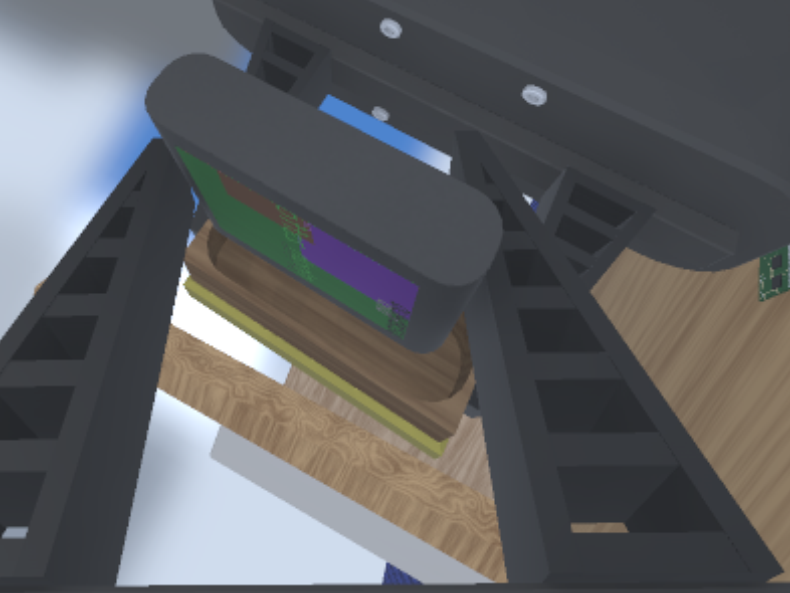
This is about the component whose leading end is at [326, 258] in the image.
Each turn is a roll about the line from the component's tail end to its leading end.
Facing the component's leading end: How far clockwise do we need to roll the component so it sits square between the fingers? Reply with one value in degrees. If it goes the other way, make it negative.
31
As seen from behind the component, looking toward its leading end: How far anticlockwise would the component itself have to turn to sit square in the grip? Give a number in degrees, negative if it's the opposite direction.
31
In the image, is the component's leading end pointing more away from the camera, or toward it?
away
